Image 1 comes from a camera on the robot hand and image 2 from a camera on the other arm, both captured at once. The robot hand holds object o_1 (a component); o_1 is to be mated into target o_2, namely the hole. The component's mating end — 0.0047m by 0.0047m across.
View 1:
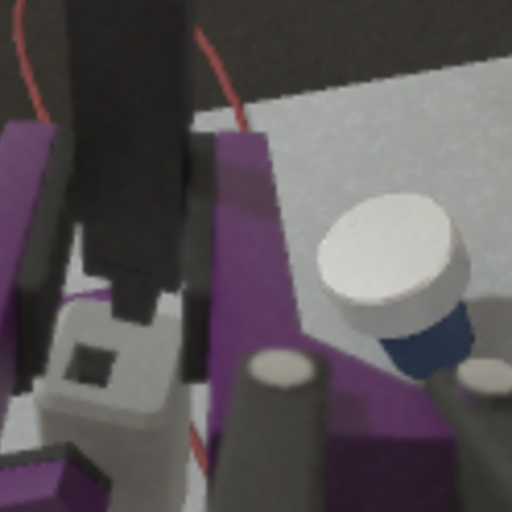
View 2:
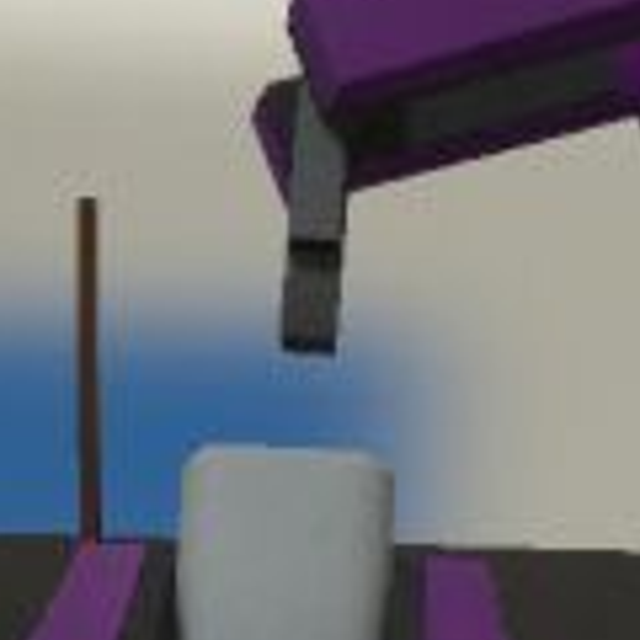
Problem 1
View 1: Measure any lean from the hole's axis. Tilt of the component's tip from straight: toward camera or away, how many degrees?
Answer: Away, 2°
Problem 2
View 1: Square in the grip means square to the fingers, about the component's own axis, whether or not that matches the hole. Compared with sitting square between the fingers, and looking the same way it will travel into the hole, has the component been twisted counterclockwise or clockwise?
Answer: clockwise
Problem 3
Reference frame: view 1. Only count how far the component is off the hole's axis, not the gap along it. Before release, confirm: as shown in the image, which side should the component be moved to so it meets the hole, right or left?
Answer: Left
